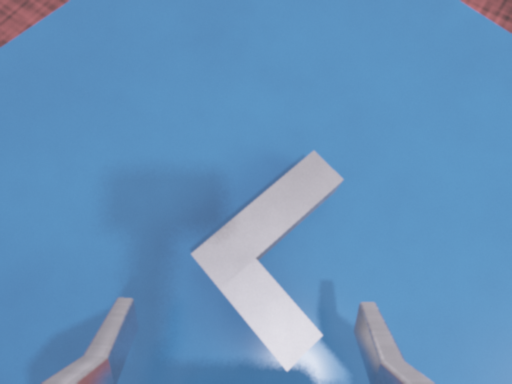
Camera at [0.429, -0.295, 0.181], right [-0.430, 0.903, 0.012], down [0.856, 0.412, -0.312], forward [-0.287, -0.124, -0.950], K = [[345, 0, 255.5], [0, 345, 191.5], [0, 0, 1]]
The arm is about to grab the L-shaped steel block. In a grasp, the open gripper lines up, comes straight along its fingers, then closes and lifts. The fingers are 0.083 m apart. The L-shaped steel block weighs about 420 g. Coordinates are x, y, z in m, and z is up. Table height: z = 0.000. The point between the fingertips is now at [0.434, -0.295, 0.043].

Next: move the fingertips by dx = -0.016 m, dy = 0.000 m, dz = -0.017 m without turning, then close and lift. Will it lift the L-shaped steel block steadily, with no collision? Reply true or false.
false

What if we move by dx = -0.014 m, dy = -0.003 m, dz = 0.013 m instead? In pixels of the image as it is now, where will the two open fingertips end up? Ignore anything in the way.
[138, 274] and [373, 278]

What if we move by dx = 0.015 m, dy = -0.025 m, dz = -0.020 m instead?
[82, 320] and [276, 323]

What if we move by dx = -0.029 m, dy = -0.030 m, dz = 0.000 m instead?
[109, 213] and [311, 217]
